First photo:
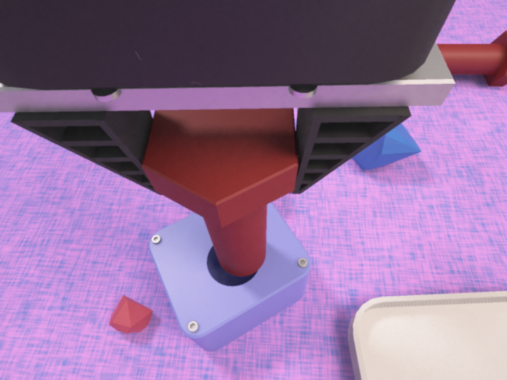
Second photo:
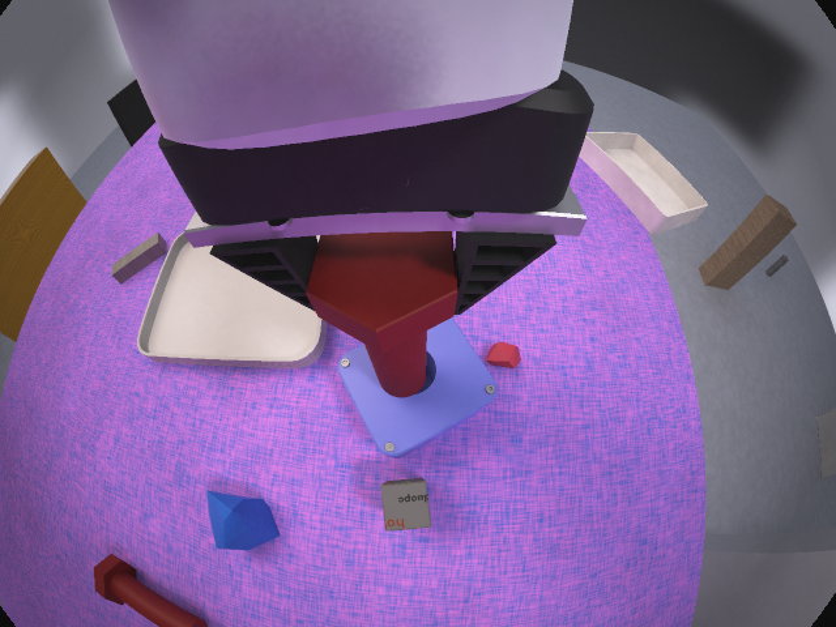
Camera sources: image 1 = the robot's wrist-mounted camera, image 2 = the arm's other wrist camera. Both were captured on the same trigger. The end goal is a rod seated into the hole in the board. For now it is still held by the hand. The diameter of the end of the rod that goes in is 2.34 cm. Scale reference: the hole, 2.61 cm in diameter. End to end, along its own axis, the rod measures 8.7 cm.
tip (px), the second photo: [401, 374]
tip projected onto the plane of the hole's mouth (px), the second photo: [402, 375]
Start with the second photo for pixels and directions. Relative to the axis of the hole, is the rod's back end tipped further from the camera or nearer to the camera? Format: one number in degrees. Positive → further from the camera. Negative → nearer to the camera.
3
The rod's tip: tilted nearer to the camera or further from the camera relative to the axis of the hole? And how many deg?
3 degrees nearer
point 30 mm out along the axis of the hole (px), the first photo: [225, 230]
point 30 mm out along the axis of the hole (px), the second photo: [409, 347]
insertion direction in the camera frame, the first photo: [0.06, 0.56, 0.82]
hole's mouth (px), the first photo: [233, 259]
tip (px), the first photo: [241, 252]
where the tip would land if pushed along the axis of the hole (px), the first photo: [242, 253]
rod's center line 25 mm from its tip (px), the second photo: [398, 354]
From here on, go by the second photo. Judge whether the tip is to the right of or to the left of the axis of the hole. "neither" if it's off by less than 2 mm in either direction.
left
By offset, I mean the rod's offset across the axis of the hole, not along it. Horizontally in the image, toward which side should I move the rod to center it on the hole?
The right.
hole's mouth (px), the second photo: [410, 369]
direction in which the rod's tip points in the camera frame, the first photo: [0.03, 0.52, 0.85]
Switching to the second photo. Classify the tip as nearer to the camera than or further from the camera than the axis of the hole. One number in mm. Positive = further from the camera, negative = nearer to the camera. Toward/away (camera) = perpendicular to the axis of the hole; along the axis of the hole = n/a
-3.0
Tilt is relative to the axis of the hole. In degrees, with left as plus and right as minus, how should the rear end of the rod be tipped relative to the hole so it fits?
-2°
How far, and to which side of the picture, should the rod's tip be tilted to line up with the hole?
2° to the left
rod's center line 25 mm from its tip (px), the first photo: [238, 231]
